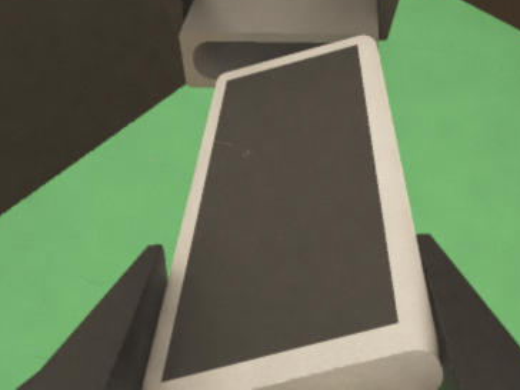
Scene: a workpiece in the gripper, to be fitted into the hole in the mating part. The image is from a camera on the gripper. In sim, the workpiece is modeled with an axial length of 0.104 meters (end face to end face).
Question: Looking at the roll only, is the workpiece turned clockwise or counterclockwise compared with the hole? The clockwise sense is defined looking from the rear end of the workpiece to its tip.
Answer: Counterclockwise

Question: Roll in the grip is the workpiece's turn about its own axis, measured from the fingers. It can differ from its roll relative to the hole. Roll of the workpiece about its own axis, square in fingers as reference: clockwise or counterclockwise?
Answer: Counterclockwise

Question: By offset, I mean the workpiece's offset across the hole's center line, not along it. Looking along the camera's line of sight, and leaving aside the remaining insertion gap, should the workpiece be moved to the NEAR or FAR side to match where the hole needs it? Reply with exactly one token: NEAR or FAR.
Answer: FAR

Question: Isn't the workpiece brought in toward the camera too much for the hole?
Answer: Yes

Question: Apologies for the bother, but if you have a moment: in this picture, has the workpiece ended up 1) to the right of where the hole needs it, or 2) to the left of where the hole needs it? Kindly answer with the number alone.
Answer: 1

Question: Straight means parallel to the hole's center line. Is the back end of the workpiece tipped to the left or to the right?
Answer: right

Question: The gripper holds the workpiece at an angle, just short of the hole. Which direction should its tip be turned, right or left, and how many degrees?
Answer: Right, 3 degrees

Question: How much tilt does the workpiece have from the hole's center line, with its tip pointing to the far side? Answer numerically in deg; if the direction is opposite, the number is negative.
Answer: 11

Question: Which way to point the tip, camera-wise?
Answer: Toward the camera.
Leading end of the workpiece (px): (297, 68)
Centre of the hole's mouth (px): (279, 61)
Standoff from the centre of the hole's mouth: 7 mm
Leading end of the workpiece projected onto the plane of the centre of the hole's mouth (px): (299, 52)
